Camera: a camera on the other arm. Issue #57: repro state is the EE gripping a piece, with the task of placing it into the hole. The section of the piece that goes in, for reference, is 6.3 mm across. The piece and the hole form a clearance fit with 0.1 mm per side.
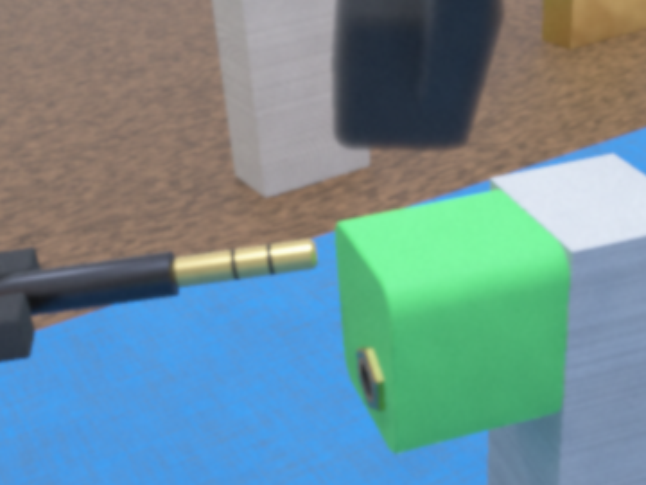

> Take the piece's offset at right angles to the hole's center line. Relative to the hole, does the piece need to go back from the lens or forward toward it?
Forward toward the lens, 16 mm.
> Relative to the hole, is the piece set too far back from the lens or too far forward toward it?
Too far back from the lens, 16 mm.
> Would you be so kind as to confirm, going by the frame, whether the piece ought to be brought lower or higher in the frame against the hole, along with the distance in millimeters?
Lower, 27 mm
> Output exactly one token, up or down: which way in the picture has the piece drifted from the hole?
up
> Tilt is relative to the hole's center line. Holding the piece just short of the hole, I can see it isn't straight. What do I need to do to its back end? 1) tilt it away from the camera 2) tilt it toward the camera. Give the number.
2
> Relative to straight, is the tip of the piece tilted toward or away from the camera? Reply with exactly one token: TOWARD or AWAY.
TOWARD
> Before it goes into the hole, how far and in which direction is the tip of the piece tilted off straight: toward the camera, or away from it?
15° toward the camera
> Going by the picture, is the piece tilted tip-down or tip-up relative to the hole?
tip-down
